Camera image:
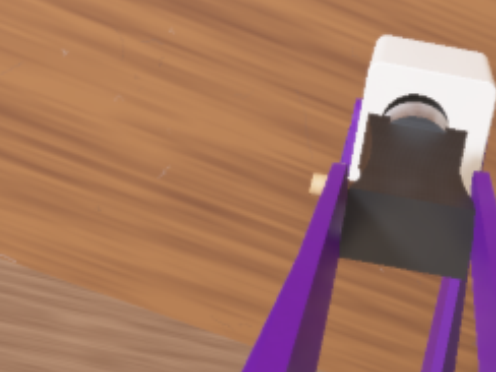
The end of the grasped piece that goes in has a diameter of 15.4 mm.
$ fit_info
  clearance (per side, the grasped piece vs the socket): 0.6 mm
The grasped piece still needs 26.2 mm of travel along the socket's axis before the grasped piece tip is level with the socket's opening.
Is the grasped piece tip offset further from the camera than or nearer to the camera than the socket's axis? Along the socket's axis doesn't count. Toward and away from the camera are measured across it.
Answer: Nearer
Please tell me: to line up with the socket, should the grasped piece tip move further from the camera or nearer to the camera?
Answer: Further
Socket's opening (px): (414, 127)
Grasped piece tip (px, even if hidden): (413, 137)
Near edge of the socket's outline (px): (416, 93)
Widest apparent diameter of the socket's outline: 70 px
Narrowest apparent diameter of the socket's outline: 66 px
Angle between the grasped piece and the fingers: 1.9°
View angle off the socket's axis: 19.4°
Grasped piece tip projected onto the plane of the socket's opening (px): (415, 98)
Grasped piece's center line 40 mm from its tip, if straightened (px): (408, 230)
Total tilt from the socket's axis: 0.4°
